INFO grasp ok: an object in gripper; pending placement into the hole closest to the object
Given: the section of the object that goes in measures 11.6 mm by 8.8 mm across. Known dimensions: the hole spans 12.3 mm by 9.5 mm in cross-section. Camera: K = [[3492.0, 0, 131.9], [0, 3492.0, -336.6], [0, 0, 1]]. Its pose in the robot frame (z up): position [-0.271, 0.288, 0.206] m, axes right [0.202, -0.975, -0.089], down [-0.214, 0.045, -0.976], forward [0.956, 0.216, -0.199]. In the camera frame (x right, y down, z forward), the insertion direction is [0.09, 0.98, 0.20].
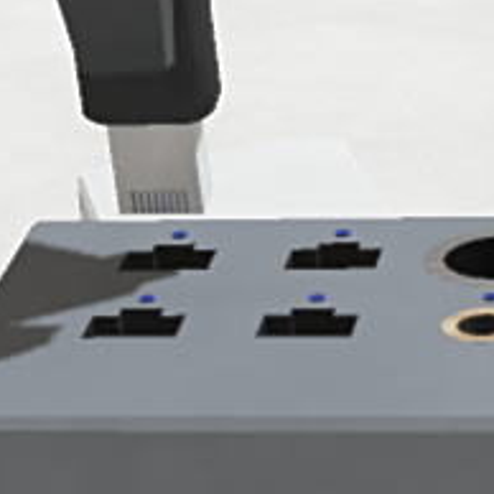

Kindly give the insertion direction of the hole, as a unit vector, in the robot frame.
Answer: [0.00, 0.00, -1.00]

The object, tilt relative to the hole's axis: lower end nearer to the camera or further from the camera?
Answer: Further

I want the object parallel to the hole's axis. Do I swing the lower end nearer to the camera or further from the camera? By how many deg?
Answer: Nearer, 10.1°

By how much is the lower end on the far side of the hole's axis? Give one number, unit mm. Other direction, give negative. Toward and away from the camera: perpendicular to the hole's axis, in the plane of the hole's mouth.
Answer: -0.7

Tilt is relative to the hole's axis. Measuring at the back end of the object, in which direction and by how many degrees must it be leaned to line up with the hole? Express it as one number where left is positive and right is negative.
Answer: -2.3°

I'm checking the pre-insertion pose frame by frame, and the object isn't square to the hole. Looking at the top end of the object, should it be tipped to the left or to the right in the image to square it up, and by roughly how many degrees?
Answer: To the right, about 2.3°

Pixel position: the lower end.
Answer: [166, 203]

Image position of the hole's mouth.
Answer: [167, 260]

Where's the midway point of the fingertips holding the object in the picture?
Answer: [147, 50]

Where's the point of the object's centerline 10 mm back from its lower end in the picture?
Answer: [157, 138]

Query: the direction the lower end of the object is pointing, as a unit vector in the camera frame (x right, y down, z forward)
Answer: [0.12, 0.92, 0.37]

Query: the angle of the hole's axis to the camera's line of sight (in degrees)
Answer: 68.8°

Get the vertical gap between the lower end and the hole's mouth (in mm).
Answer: 8.3 mm

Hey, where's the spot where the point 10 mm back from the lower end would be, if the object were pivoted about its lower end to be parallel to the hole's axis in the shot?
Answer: [159, 132]

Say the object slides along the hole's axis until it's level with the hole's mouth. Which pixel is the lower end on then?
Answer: [171, 261]
